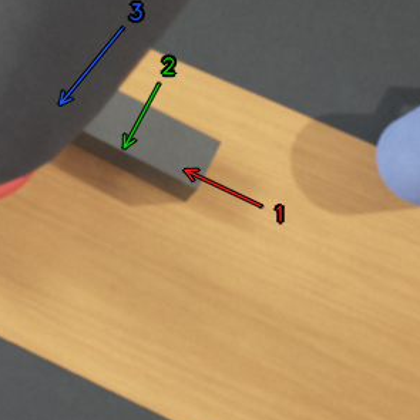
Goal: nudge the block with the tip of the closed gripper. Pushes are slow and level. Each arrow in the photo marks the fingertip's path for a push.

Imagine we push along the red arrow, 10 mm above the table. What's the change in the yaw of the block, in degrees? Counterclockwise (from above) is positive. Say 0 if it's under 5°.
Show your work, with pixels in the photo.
The push goes from [261, 206] to [185, 170].
In the photo, it goes mostly left.
The center of mass is at [134, 139]. Projected to the push's height, it's at [133, 145].
The push's line passes through the center of mass.
Pushing left, through the center of mass, slides it with almost no turn.
Answer: 0
